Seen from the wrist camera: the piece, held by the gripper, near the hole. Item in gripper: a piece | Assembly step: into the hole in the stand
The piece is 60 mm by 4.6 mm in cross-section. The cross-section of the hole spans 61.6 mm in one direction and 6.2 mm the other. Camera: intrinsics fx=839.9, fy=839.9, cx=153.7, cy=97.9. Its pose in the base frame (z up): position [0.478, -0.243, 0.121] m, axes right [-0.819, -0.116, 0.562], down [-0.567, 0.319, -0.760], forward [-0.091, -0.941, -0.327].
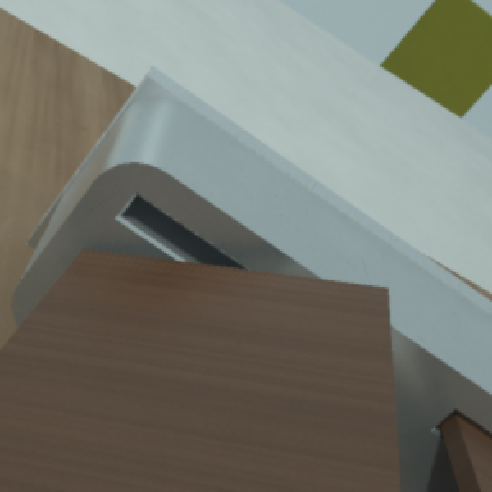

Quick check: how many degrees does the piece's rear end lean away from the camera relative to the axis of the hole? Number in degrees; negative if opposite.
-5.7

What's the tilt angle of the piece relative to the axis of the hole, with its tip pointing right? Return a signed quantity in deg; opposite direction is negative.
+7.2

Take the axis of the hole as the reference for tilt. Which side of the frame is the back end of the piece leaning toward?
Left

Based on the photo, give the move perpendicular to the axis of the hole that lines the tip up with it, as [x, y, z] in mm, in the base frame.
[-7.2, 0.0, -2.2]

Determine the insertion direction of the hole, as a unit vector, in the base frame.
[0.00, -1.00, 0.00]

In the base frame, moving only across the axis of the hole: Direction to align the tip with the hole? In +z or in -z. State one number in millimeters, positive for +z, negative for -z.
-2.2

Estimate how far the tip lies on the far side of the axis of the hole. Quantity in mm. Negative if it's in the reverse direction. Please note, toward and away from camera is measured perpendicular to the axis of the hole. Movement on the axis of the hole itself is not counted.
-5.9

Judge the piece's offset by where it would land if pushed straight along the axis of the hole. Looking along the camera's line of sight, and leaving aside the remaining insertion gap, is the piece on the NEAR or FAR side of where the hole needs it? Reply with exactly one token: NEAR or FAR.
NEAR

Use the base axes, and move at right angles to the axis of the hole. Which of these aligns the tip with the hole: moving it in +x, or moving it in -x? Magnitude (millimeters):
-x, 7.2 mm

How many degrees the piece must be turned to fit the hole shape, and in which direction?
33.9° clockwise

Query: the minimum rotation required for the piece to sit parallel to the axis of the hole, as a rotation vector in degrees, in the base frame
[-1, 0, 9]

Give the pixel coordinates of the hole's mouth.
(252, 291)

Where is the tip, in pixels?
(229, 277)

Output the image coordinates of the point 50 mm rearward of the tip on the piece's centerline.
(174, 427)

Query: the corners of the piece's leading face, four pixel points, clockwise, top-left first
(83, 248), (388, 287), (386, 309), (83, 268)

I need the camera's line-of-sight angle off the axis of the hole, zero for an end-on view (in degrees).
31.4 degrees

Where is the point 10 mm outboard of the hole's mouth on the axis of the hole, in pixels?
(252, 318)

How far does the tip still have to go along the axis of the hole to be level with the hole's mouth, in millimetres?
5.3 mm

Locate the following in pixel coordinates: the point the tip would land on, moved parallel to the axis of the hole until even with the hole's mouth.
(230, 264)

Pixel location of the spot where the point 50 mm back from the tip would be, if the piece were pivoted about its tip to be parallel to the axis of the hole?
(218, 463)
